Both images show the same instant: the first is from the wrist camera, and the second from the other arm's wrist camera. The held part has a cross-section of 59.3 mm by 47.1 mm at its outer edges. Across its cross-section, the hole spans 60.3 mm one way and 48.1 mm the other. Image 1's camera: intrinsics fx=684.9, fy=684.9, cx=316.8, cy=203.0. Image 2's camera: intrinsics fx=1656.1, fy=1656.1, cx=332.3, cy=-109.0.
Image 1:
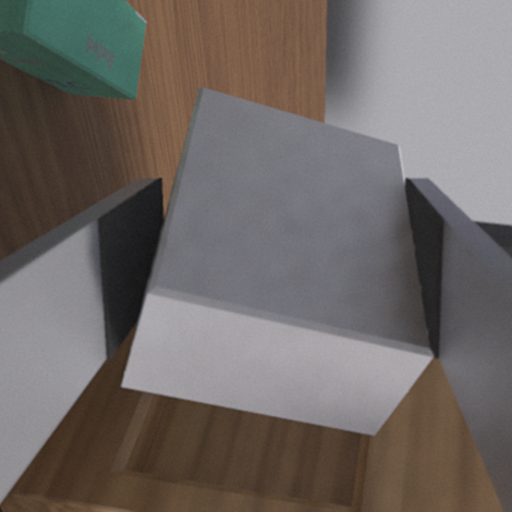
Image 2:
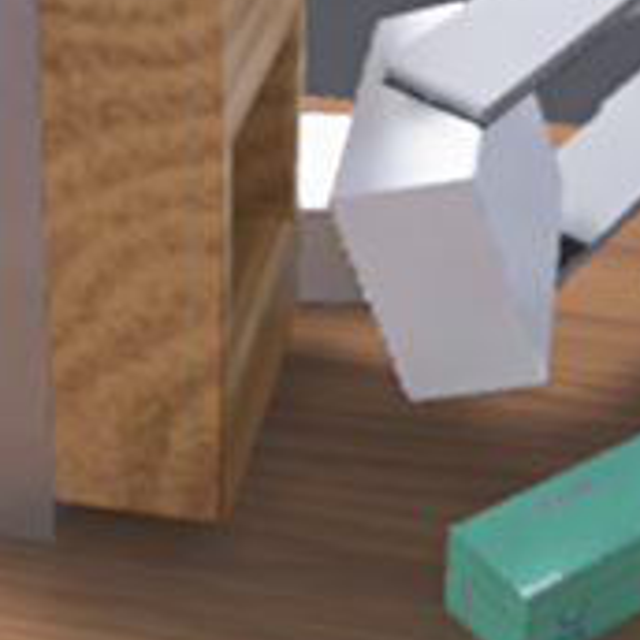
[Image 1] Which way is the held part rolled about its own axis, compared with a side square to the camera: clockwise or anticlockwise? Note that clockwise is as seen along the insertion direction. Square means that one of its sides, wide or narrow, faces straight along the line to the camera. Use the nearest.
Anticlockwise
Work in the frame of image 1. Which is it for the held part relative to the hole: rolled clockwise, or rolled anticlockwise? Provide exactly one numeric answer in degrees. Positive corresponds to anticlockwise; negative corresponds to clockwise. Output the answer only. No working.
+9
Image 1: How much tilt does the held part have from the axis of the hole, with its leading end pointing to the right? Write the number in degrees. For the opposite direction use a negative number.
-19
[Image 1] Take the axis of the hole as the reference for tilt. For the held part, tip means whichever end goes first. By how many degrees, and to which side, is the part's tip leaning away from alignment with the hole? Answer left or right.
19 degrees, left
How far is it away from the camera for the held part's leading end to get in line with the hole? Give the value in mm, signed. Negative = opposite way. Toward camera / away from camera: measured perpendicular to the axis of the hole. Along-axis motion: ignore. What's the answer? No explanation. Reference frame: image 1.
0
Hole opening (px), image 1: [267, 362]
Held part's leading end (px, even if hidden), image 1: [261, 292]
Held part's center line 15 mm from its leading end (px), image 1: [282, 244]
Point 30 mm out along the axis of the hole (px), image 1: [260, 275]
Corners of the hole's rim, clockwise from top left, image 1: [205, 260], [380, 282], [352, 502], [122, 465]
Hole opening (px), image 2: [266, 188]
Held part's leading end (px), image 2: [390, 201]
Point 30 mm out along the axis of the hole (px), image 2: [417, 204]
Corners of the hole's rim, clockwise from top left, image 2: [297, 17], [294, 220], [231, 381], [233, 147]
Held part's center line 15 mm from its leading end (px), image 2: [463, 189]
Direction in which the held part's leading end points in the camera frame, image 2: [-0.93, 0.22, 0.30]
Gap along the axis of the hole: 25 mm
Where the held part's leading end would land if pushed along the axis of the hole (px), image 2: [266, 188]
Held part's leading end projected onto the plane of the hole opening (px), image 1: [267, 362]
